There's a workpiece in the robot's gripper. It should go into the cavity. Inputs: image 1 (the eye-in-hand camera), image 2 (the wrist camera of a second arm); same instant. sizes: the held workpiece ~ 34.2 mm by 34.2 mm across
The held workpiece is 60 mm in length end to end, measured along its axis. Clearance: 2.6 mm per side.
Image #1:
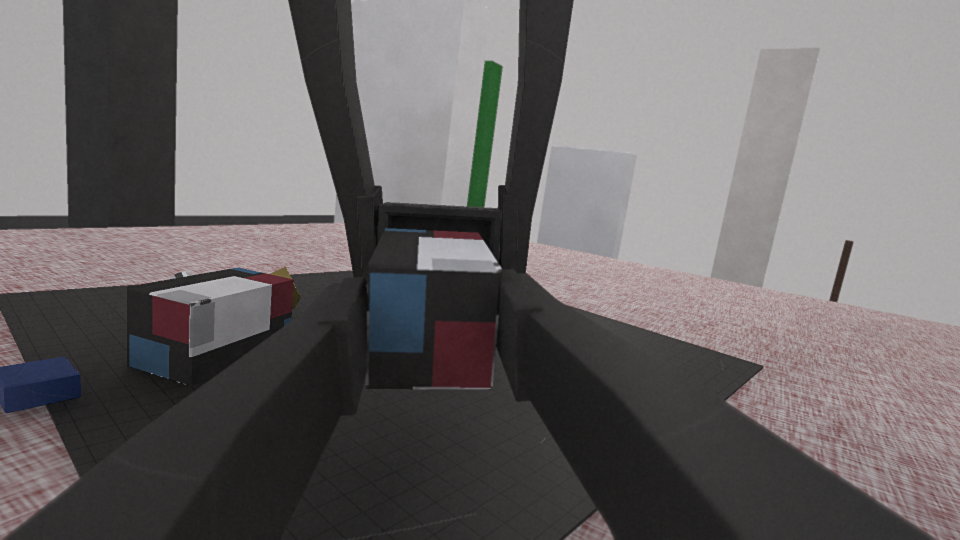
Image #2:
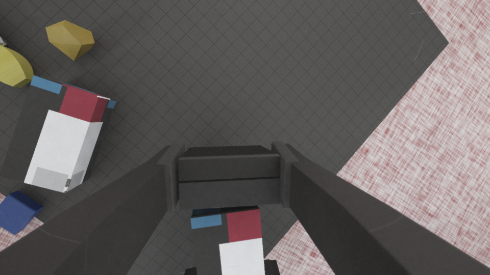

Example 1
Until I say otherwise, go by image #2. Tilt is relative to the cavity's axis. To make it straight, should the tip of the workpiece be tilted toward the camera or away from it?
The tip should be tilted 3° away from the camera.
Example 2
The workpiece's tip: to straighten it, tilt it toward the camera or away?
Away, by 3°.
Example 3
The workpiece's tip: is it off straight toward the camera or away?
Toward, by 3°.
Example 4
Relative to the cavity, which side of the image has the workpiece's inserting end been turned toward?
Left
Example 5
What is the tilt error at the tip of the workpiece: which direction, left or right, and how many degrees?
Left, 4°
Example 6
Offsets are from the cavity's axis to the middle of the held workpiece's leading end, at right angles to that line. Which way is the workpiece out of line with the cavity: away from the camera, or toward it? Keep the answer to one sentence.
It is out of line away from the camera.
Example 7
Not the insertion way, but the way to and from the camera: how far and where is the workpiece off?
1.5 mm too far from the camera
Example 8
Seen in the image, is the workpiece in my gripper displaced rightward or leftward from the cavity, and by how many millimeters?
Leftward, 2.7 mm
